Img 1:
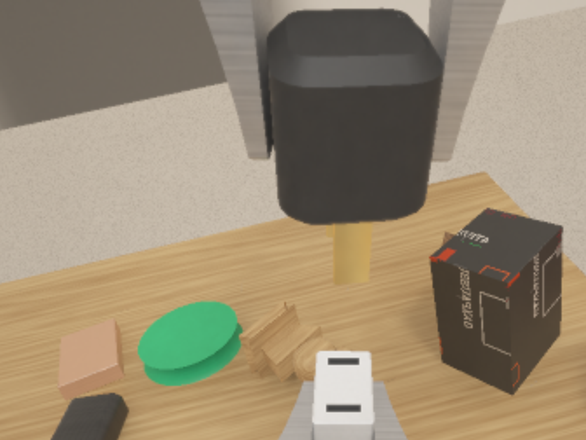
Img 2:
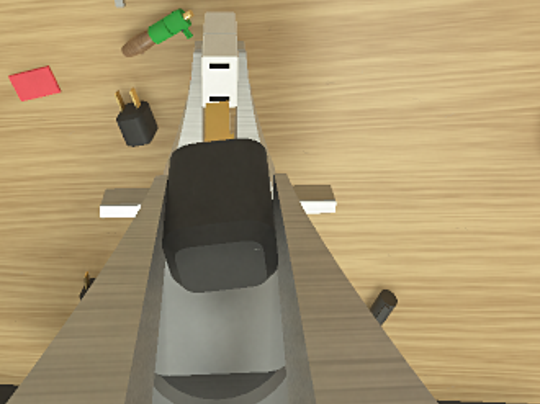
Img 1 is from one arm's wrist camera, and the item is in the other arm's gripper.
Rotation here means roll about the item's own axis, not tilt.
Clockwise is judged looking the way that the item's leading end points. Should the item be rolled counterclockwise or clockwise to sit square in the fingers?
clockwise

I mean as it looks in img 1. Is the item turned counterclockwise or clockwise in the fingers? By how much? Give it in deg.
counterclockwise, 7°

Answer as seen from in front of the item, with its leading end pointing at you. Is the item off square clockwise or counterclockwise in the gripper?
clockwise

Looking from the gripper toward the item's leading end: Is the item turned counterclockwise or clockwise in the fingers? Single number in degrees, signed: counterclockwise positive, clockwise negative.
+7
